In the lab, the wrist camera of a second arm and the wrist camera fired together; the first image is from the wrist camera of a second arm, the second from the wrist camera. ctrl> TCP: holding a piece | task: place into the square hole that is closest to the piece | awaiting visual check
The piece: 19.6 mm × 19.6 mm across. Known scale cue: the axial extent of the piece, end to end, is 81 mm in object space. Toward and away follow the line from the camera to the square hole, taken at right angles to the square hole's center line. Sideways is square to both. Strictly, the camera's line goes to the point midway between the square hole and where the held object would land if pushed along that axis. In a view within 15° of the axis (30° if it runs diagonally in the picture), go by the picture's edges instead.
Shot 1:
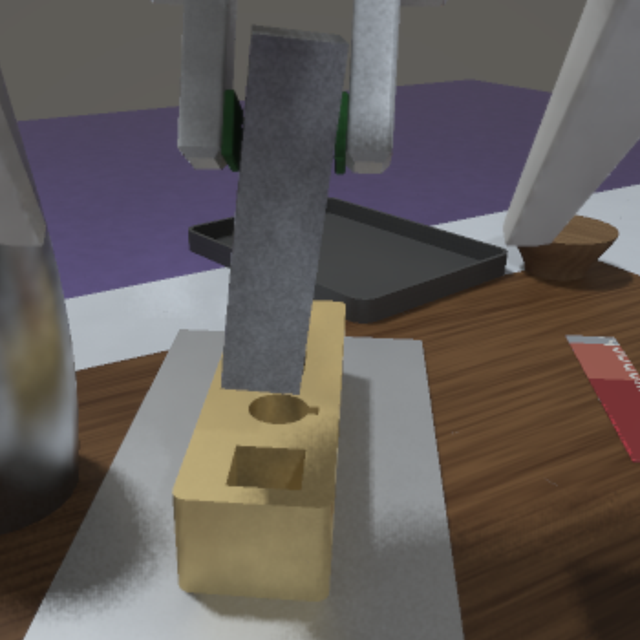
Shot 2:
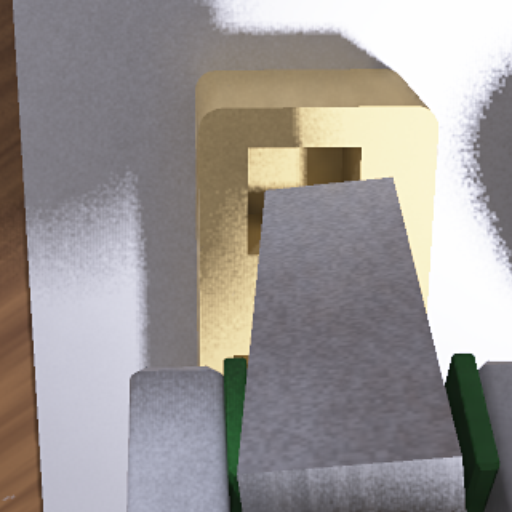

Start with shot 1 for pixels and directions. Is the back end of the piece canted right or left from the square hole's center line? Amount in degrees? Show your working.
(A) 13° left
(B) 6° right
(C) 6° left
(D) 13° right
Tip at (259, 373)
50 mm back along its center line: (281, 181)
If it were straight, that would be at (258, 179)
The difference has a component of 22.9 px right
At about 4.35 px/mm, that's 22.9 / 4.35 = 5.3 mm
Its back end leans asin(5.3 / 50) = 6° that way, so its tip points left
Final answer: B
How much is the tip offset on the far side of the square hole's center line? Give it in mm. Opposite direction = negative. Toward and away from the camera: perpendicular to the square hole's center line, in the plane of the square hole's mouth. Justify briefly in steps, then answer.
Shot 1: tip at (259, 373), square hole at (267, 466)
Shot 2: tip at (335, 243), square hole at (303, 201)
Let g be the gap along the axis, d the offset away from shot 1's camera, and s the offset to the right in shot 1
s ≈ -1.9 mm
In shot 1 it looks 24.1 mm out along the axis: 0.83 g + 0.55 d = 24.1
In shot 2 it looks 7.7 mm out along the axis: 0.33 g + 0.92 d - 0.2 s = 7.7
Solving: g = 31.2 mm, d = -3.2 mm
Final answer: -3.2
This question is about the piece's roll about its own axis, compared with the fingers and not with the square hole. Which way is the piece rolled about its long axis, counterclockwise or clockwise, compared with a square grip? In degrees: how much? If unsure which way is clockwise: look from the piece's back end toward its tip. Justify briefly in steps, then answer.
Across its tip, its midline runs from (221, 370) to (297, 376)
Square in the fingers, that would run from (222, 368) to (297, 378)
So it's rolled about 8° counterclockwise
Final answer: Counterclockwise, 8°
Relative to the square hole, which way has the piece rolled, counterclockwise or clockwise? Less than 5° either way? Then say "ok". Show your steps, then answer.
Across its tip, its midline runs from (221, 370) to (297, 376)
Matched to the square hole, that would run from (222, 368) to (297, 378)
So it's rolled about 8° counterclockwise
Final answer: Counterclockwise
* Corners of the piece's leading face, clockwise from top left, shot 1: (222, 353), (295, 359), (299, 395), (220, 388)
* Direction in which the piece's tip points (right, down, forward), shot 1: [-0.11, 0.87, 0.47]
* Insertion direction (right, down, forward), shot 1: [0.00, 0.88, 0.47]
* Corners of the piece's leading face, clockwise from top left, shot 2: (265, 190), (393, 176), (403, 294), (280, 306)
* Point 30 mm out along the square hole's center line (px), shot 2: (323, 261)
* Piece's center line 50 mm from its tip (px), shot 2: (346, 394)
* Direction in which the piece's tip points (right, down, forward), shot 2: [0.07, -0.33, 0.94]
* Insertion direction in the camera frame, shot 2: [-0.04, -0.33, 0.94]
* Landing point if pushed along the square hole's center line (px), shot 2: (312, 183)
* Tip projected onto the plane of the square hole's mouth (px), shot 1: (260, 473)
